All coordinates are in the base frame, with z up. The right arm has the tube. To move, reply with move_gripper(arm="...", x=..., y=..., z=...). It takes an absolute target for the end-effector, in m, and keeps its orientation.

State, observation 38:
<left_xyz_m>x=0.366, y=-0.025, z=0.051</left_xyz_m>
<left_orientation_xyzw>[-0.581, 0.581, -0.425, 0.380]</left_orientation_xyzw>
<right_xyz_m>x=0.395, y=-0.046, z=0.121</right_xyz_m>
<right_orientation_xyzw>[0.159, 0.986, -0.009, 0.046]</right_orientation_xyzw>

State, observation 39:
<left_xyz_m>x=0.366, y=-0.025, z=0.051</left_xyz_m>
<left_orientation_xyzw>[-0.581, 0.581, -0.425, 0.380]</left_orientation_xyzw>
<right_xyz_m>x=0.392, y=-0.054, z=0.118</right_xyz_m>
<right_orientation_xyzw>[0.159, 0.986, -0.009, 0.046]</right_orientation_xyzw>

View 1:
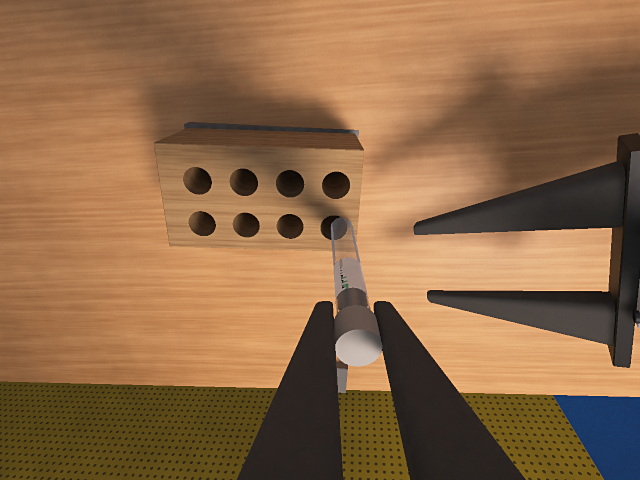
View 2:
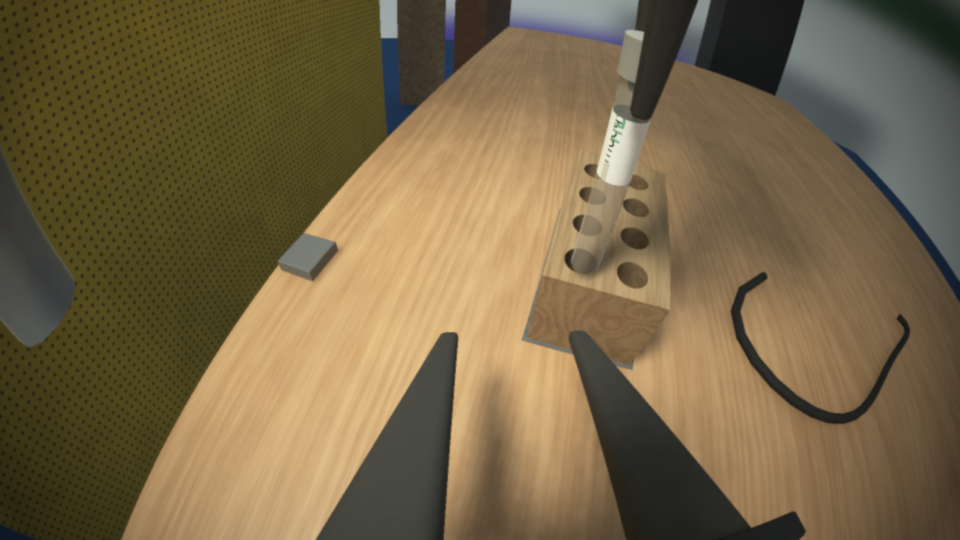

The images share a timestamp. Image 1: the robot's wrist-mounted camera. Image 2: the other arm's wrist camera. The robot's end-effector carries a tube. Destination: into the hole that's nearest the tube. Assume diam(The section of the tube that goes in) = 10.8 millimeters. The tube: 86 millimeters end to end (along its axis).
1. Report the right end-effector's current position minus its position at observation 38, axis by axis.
x=-0.003, y=-0.008, z=-0.003
